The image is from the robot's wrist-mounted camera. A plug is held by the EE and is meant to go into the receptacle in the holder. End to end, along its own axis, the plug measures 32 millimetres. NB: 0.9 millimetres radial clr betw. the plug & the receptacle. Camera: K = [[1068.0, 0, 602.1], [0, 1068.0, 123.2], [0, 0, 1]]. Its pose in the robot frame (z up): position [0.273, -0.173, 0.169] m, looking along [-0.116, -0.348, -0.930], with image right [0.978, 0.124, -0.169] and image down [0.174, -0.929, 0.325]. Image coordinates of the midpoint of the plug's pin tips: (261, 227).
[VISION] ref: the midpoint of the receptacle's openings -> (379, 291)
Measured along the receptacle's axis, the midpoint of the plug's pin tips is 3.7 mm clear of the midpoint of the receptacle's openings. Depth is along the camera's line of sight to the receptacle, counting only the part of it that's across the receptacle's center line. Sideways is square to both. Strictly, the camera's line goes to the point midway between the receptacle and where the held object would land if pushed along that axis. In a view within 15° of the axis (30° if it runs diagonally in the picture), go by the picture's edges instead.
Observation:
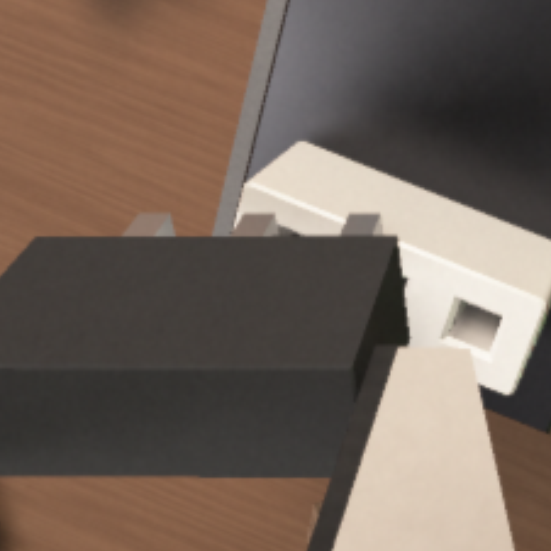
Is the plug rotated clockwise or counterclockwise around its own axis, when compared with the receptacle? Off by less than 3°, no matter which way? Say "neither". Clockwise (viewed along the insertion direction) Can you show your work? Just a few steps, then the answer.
Across its leading end, its midline runs from (142, 227) to (382, 226)
Matched to the receptacle, that would run from (140, 192) to (379, 260)
So it's rolled about 20° counterclockwise
Answer: counterclockwise

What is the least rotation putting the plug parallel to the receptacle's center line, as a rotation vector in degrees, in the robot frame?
[-7, -9, 0]

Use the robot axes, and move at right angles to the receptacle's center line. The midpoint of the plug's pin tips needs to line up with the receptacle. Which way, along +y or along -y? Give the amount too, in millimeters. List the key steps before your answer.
Move right ≈ 15.0 mm, along [0.82, -0.58, 0.00]
Move farther from the camera ≈ -1.4 mm, along [-0.58, -0.82, 0.00]
y: 15.0 × -0.58 + -1.4 × -0.82 = -7.6 mm
Answer: 7.6 mm -y

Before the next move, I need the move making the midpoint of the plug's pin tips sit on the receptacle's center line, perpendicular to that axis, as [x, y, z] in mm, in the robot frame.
[13.0, -7.5, 0.0]

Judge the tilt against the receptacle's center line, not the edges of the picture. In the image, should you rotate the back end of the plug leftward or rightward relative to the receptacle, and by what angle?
Leftward, 12°

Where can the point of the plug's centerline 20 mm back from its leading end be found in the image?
(199, 338)

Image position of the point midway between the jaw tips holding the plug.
(182, 374)

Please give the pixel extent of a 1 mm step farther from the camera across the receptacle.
7.2

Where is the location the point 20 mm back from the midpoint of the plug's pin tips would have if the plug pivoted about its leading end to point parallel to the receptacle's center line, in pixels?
(165, 313)

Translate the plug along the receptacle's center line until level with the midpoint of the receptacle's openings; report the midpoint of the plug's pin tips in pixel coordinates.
(276, 214)
